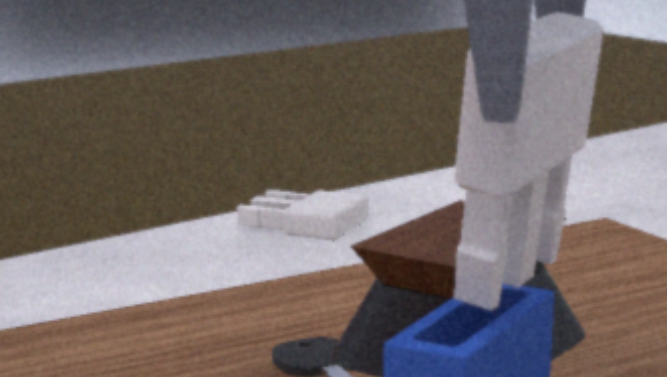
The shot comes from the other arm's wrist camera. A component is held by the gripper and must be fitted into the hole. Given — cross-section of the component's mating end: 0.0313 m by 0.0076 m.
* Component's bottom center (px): (507, 278)
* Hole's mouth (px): (473, 314)
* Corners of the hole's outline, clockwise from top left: (409, 339), (488, 285), (532, 292), (456, 347)
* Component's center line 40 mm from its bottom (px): (536, 59)
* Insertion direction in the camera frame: [-0.01, 0.91, 0.42]
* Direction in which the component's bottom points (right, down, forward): [-0.09, 0.85, 0.52]
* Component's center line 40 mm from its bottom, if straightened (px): (513, 53)
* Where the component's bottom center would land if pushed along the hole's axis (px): (506, 304)

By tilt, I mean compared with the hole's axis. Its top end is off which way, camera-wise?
Toward the camera.

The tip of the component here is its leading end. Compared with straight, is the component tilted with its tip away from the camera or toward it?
It's tilted with its tip away from the camera.

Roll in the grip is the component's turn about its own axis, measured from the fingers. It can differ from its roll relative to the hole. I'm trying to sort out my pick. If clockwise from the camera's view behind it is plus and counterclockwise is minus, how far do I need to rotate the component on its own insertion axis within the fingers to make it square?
-10°

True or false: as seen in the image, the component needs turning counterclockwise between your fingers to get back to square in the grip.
True

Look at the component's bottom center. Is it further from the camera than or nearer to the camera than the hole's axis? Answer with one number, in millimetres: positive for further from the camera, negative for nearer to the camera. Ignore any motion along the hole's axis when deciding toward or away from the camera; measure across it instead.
+5.7

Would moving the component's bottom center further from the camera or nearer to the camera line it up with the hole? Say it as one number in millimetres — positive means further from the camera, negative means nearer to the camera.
-5.7

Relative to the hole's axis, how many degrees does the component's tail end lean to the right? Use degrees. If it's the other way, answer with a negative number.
+5

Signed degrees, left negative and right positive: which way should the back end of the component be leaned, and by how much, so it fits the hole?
-5°

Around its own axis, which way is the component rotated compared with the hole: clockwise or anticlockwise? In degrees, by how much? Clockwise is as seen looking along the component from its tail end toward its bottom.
Clockwise, 2°
